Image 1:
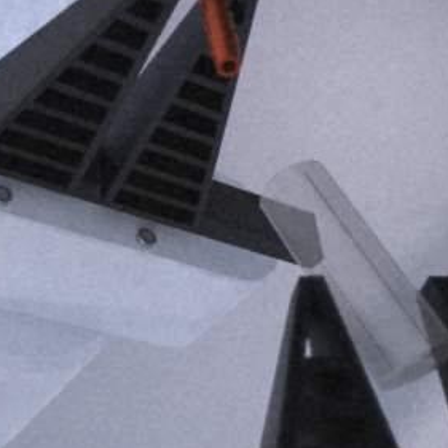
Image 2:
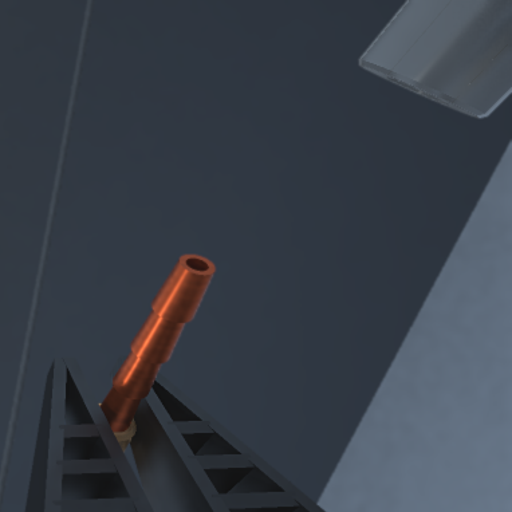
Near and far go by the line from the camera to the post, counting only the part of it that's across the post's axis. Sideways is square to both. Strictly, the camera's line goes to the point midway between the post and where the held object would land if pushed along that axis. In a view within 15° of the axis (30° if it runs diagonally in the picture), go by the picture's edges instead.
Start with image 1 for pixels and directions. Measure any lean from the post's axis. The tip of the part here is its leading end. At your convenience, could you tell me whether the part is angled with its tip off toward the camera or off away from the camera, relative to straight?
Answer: Toward
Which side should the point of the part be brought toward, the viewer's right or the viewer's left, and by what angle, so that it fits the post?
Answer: The viewer's right, 16°
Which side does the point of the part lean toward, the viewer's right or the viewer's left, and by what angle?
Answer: The viewer's left, 16°
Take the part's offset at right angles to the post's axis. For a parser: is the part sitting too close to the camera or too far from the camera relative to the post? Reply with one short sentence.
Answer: It is too far from the camera.
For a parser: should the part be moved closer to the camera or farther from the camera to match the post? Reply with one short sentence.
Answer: It should be moved closer to the camera.
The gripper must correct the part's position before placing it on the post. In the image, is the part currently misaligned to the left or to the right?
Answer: To the right
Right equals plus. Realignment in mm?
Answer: -4 mm
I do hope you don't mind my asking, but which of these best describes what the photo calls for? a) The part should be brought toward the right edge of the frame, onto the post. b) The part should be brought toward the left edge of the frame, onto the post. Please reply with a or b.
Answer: b
